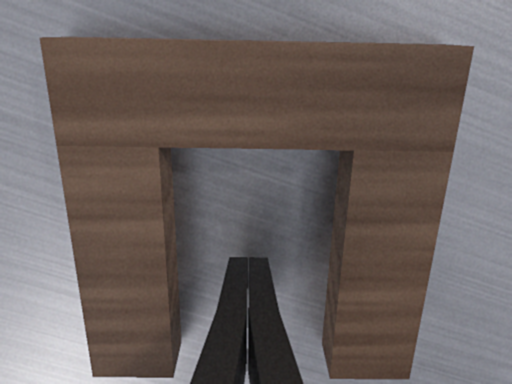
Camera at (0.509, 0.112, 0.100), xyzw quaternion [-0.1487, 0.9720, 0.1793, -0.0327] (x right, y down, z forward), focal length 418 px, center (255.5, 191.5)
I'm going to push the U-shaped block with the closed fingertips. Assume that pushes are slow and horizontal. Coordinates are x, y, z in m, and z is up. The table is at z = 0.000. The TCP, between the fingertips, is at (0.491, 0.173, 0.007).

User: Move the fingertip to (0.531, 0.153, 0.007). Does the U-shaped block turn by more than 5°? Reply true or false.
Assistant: true
